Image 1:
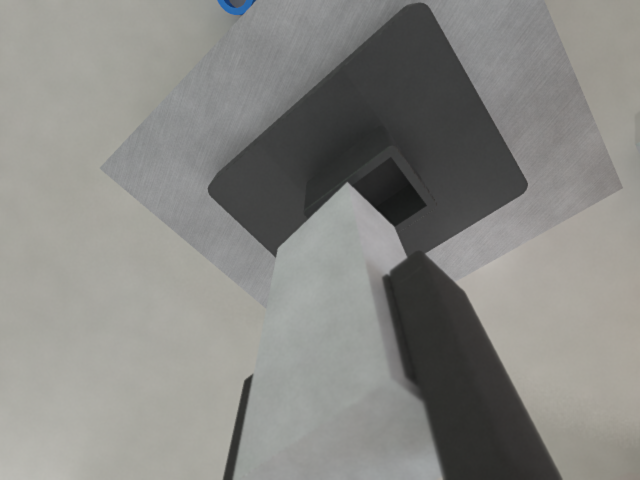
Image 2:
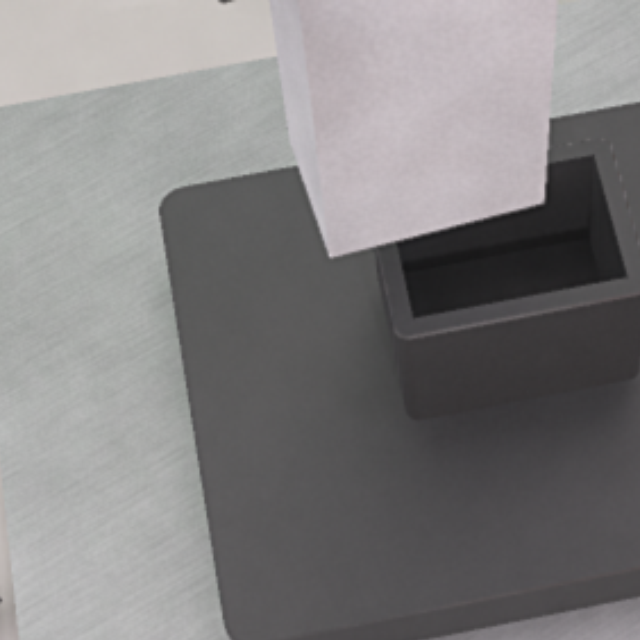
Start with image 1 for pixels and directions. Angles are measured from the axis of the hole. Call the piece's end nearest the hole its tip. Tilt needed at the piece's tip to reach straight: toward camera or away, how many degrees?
Toward, 3.0°
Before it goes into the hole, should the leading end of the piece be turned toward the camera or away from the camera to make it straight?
toward
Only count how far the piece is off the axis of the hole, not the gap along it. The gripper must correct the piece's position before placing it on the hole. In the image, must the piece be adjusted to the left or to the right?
To the right
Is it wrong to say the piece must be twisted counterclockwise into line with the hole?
Yes
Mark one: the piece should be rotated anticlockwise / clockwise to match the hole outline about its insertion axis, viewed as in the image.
clockwise
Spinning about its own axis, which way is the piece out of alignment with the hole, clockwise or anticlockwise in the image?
It's out anticlockwise.
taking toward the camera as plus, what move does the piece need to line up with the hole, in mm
+1.9 mm
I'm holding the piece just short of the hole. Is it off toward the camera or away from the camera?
It's off away from the camera.
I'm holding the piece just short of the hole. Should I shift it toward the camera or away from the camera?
I should shift it toward the camera.
